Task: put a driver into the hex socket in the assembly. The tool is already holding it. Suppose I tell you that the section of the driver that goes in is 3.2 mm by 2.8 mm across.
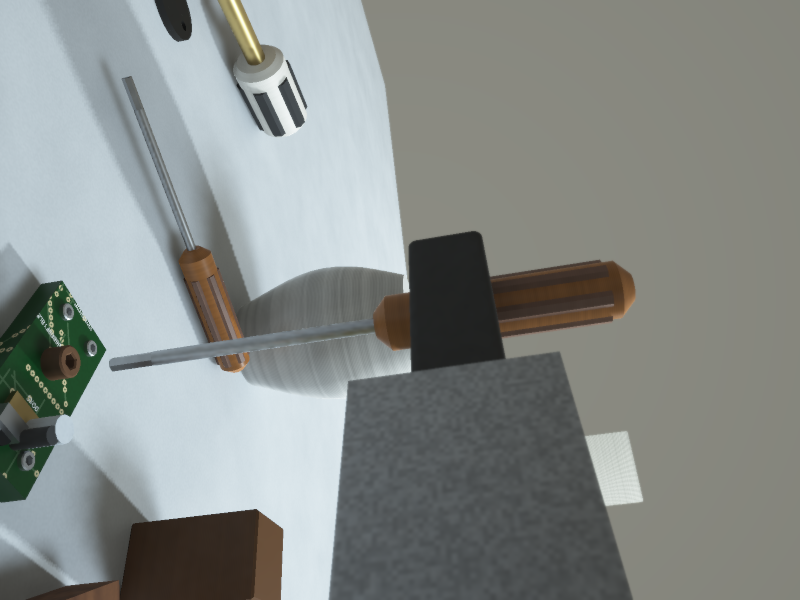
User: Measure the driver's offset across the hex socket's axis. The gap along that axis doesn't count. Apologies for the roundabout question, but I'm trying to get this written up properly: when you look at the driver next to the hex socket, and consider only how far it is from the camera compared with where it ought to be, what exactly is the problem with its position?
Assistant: It's too close to the camera

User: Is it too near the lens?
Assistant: Yes

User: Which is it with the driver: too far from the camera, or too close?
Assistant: Too close to the camera, 2.0 mm.

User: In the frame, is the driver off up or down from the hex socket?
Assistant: down

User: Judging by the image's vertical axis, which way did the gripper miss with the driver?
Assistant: Down

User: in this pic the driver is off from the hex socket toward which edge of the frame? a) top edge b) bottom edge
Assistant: b
